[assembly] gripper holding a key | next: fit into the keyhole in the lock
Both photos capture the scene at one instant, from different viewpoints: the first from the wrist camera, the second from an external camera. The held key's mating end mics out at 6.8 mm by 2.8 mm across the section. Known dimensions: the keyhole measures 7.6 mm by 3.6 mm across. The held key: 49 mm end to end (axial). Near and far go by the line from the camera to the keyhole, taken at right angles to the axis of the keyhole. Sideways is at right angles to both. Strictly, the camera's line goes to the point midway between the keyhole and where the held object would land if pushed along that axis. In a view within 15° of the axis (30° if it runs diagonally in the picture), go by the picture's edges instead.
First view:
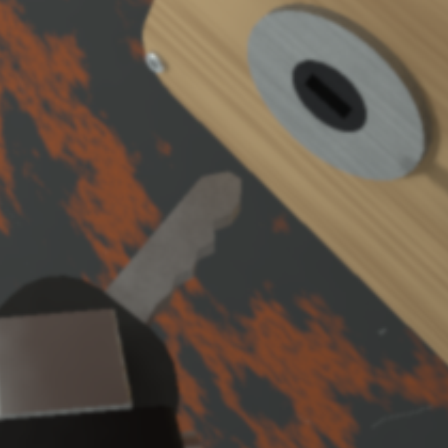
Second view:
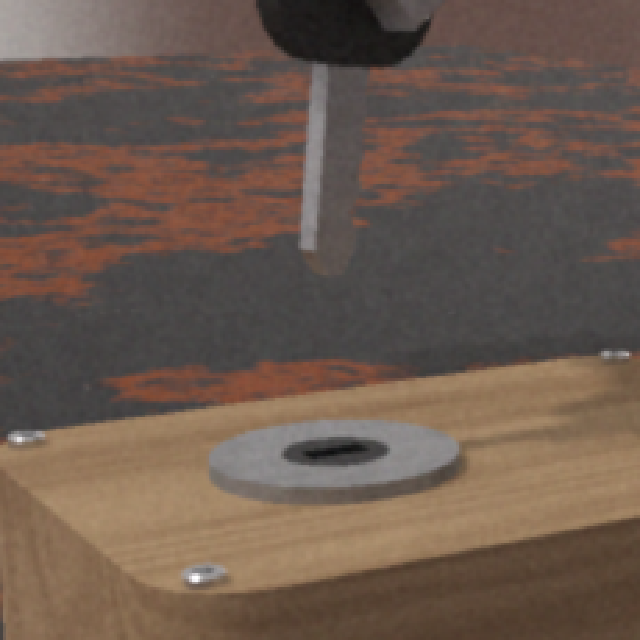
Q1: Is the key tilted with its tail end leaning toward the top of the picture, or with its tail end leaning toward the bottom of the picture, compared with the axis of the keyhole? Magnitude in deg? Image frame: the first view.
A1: Down, 6 degrees

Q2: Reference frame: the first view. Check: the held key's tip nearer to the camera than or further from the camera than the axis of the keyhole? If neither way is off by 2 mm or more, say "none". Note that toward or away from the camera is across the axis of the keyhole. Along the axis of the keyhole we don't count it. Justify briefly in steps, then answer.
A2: The first view: tip at (234, 181), keyhole at (328, 96)
The second view: tip at (327, 274), keyhole at (335, 451)
Let g be the gap along the axis, d the offset away from the first view's camera, and s the offset downward in the first view
s ≈ -0.2 mm
In the first view it looks 17.6 mm out along the axis: 0.8 g + 0.59 d = 17.6
In the second view it looks 21.2 mm out along the axis: 0.96 g - 0.26 d + 0.09 s = 21.2
Solving: g = 22.1 mm, d = -0.1 mm
Final answer: none

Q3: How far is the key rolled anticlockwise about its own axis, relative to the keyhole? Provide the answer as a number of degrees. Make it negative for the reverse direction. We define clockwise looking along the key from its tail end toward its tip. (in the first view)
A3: +17
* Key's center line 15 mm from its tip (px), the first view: (171, 258)
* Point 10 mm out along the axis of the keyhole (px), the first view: (287, 134)
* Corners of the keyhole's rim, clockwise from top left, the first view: (312, 72), (353, 108), (344, 119), (304, 83)
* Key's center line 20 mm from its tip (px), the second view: (340, 106)
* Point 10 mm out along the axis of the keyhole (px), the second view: (333, 372)
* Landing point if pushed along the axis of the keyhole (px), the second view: (333, 451)
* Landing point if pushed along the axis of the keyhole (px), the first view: (327, 94)

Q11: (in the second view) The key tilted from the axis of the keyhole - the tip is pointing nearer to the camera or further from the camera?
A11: Nearer
